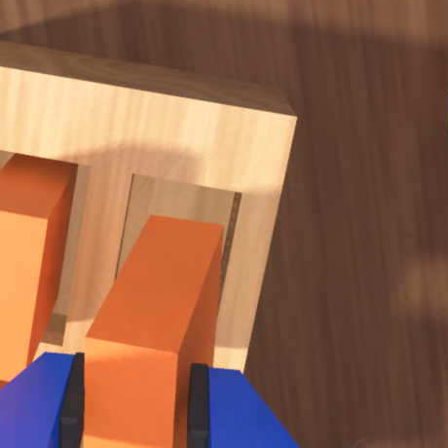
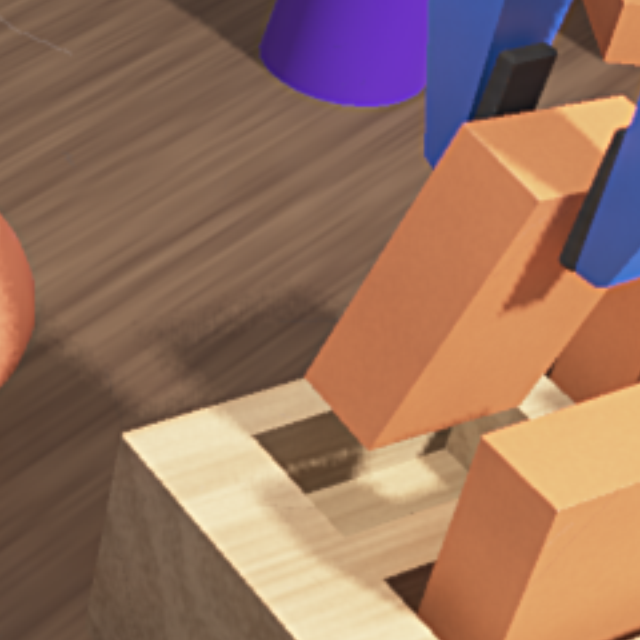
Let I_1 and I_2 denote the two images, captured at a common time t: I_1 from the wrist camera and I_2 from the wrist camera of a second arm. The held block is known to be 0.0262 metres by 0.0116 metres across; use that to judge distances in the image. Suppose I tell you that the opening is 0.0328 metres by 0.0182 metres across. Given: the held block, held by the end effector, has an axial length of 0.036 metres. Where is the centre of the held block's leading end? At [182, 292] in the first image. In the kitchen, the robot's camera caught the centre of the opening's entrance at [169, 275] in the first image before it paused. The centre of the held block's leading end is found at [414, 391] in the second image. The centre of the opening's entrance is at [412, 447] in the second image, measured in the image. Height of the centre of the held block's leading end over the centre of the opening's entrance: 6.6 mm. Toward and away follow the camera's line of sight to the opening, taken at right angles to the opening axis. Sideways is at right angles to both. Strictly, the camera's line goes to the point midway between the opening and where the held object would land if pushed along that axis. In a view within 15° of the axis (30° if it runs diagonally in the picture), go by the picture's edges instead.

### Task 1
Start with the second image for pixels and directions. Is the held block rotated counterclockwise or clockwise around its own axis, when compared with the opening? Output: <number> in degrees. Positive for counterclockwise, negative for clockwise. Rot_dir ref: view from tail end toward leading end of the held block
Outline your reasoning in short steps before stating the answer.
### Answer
Across its leading end, its midline runs from [382, 356] to [446, 427]
Matched to the opening, that would run from [386, 355] to [443, 428]
So it's rolled about 6° counterclockwise
=> 6

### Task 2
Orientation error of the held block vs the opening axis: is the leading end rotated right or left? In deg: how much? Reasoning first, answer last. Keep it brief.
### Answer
Leading end at [414, 391]
30 mm back along its center line: [554, 188]
If it were straight, that would be at [486, 168]
The difference has a component of 71.1 px right
At about 10.0 px/mm, that's 71.1 / 10.0 = 7.1 mm
Its tail end leans asin(7.1 / 30) = 14° that way, so its leading end points left
=> Left, 14°

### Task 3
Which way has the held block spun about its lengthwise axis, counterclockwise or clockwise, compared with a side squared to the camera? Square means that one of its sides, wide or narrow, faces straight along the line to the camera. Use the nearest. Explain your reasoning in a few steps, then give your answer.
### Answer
Across its leading end, its midline runs from [382, 356] to [446, 427]
Square to the camera, that would run from [370, 363] to [458, 419]
So it's rolled about 26° clockwise
=> Clockwise

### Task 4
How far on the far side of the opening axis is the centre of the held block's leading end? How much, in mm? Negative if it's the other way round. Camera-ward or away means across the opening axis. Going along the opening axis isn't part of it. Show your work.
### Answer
The second image: leading end at [414, 391], opening at [412, 447]
The first image: leading end at [182, 292], opening at [169, 275]
Let g be the gap along the axis, d the offset away from the second image's camera, and s the offset to the right in the second image
s ≈ -1.7 mm
In the second image it looks 6.0 mm out along the axis: 0.78 g + 0.63 d = 6.0
In the first image it looks 2.2 mm across the axis (right is positive): 0.58 d - 0.82 s = 2.2
Solving: g = 6.6 mm, d = 1.4 mm
=> 1.4
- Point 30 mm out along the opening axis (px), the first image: [164, 352]
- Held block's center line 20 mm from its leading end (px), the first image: [154, 362]
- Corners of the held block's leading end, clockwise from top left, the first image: [150, 214], [224, 224], [213, 366], [144, 354]
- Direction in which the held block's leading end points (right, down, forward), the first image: [0.29, -0.37, 0.88]
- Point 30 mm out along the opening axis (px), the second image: [483, 233]
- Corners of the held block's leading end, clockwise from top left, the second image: [303, 377], [456, 336], [520, 405], [368, 451]
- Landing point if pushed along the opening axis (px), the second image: [400, 435]
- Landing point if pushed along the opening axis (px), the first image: [183, 278]

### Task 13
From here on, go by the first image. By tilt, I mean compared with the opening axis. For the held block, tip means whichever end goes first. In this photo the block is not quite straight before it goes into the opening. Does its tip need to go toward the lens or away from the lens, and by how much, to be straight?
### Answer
Away from the lens, 10°

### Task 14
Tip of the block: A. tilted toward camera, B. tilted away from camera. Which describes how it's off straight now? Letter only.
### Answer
A

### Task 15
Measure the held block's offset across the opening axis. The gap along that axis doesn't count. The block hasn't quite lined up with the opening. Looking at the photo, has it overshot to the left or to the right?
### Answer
It has overshot to the right.

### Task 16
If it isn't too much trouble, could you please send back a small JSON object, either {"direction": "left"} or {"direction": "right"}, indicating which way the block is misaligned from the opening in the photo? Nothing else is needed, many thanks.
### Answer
{"direction": "right"}
